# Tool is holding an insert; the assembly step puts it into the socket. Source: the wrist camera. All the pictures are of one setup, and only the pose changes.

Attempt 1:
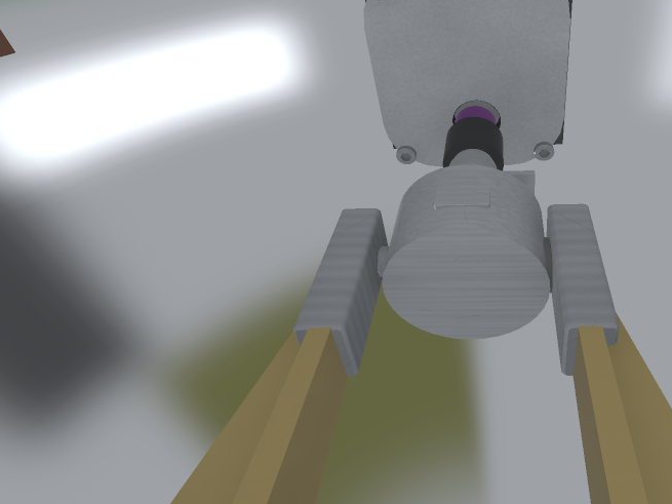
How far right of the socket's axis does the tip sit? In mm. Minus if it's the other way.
0
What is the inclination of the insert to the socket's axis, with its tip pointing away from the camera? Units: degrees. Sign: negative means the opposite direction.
0
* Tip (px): (475, 122)

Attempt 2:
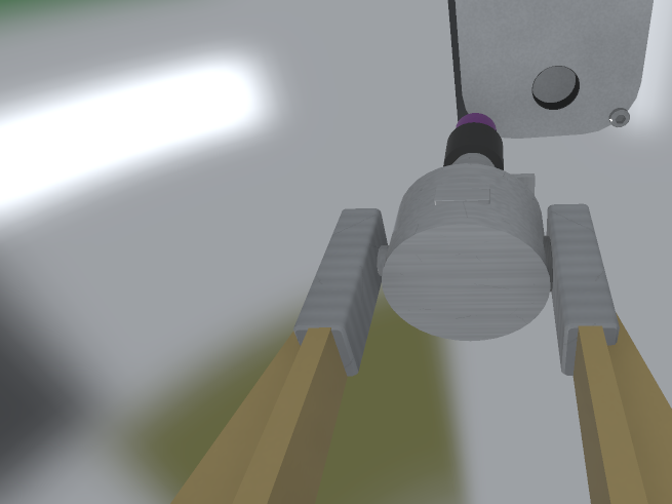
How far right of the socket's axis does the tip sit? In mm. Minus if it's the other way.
-26
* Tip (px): (476, 130)
